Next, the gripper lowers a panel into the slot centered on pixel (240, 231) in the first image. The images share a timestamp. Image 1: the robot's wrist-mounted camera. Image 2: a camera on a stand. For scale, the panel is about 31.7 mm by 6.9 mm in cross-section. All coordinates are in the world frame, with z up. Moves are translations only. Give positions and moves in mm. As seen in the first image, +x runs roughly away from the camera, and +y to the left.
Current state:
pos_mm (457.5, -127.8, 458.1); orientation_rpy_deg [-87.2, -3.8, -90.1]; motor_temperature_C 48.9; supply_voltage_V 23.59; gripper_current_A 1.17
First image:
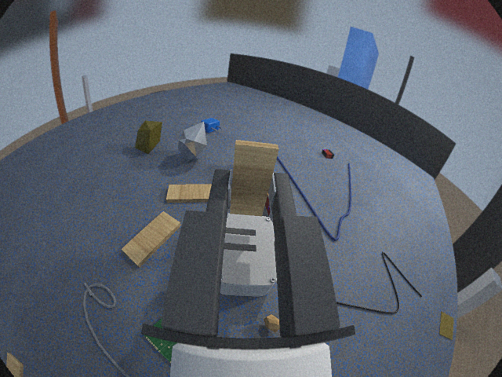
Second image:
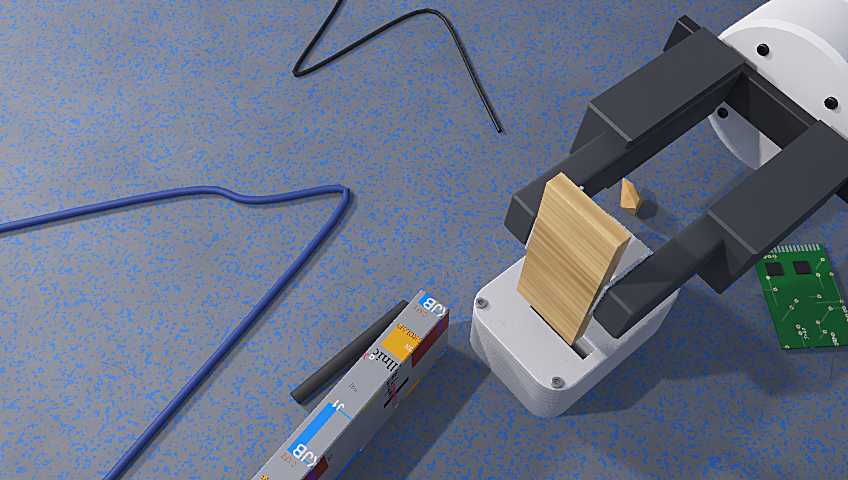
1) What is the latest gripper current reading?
1.17 A

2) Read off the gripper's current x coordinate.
457.5 mm
